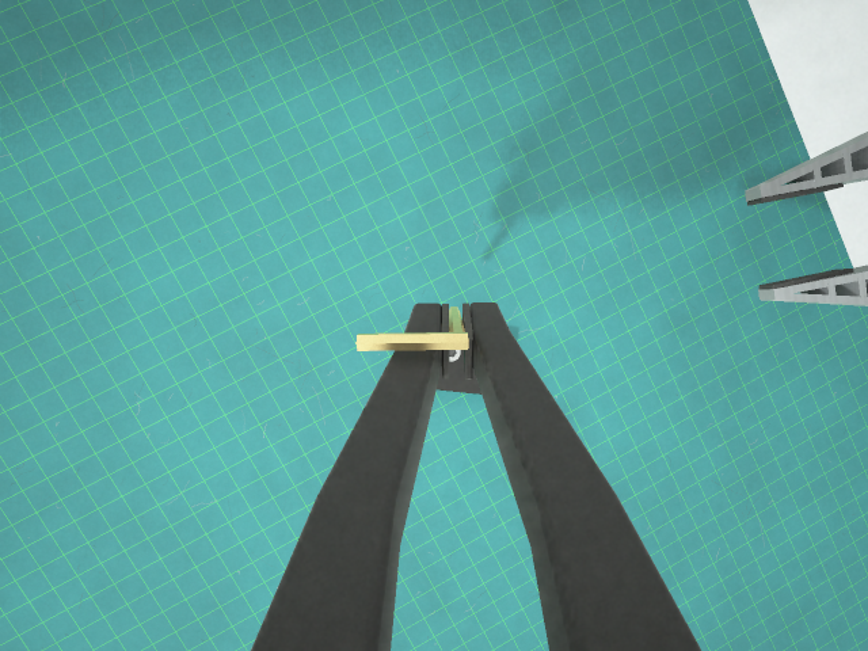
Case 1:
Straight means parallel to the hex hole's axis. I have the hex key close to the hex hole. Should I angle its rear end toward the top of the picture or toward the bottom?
Top
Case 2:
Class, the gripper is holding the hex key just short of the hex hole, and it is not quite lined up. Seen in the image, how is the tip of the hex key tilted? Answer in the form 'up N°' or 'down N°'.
up 5°
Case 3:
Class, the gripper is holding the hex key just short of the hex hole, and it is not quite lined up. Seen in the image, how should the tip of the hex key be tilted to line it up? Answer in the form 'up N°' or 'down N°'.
down 5°
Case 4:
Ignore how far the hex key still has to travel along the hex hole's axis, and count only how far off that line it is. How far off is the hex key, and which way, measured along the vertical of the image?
20.3 mm toward the top
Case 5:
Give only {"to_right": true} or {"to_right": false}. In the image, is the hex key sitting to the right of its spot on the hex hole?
{"to_right": false}
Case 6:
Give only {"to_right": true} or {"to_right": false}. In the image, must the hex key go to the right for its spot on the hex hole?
{"to_right": true}
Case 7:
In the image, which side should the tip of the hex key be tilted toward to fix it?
Left
